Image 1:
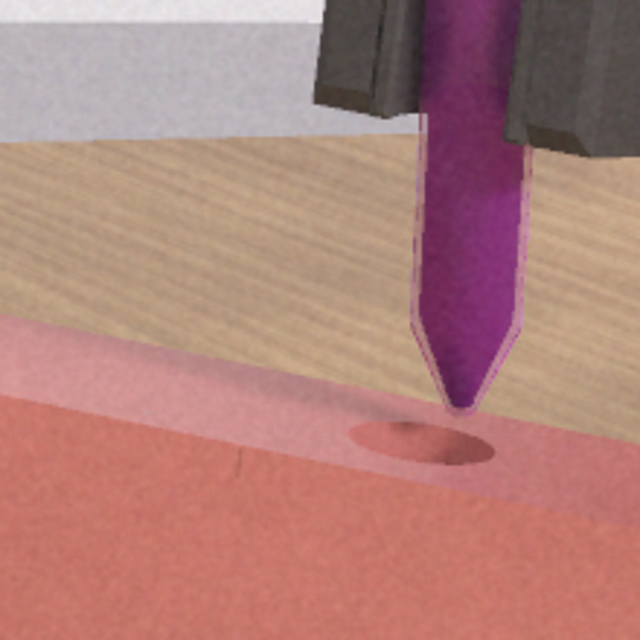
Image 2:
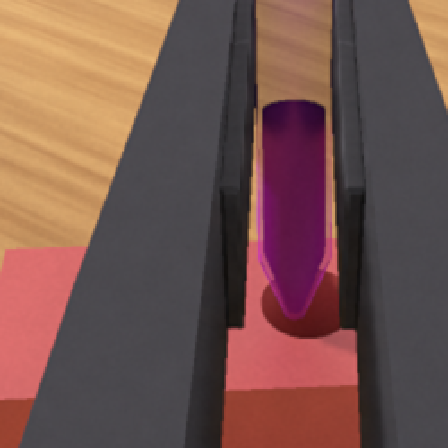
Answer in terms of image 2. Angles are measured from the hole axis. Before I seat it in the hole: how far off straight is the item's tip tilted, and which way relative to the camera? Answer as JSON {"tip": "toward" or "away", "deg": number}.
{"tip": "toward", "deg": 17.2}
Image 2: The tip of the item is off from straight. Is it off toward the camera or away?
toward
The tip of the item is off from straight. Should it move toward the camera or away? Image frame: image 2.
away
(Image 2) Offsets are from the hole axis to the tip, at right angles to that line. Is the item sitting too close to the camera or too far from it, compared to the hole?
Too close
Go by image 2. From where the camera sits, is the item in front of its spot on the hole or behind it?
in front
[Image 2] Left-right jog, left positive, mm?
-1.6 mm
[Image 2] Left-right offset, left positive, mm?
1.6 mm
